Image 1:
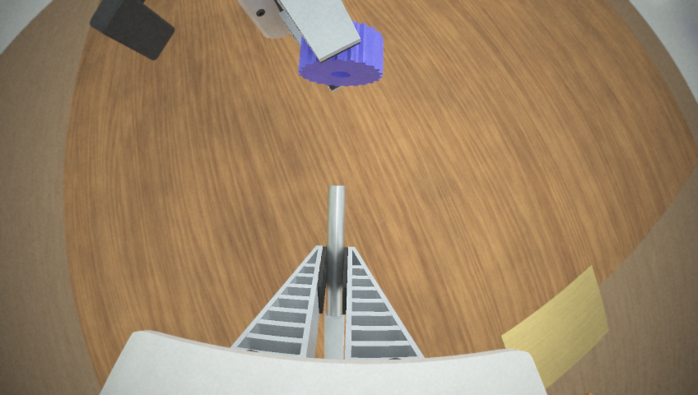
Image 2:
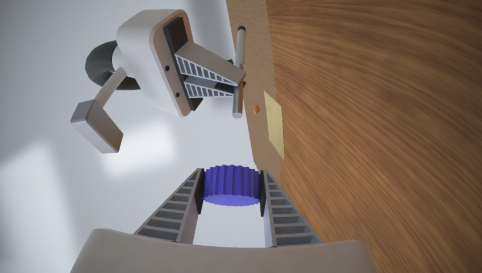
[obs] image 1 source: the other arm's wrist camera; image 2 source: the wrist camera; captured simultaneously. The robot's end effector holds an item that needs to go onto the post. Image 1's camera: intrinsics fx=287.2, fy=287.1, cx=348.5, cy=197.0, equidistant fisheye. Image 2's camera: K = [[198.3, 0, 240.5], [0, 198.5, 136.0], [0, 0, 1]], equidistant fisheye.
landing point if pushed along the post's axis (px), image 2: (235, 115)
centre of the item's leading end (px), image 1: (340, 74)
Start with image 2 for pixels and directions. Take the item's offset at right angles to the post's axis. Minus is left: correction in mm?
1.3 mm
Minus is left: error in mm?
-1.3 mm
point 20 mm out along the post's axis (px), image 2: (236, 139)
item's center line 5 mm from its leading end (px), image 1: (341, 63)
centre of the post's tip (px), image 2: (237, 115)
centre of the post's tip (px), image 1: (337, 185)
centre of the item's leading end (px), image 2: (232, 175)
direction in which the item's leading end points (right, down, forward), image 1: [-0.04, 1.00, 0.09]
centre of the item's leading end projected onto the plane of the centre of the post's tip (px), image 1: (337, 185)
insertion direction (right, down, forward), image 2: [0.03, -0.86, 0.51]
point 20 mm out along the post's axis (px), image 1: (338, 136)
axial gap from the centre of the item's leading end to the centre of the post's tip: 46.0 mm
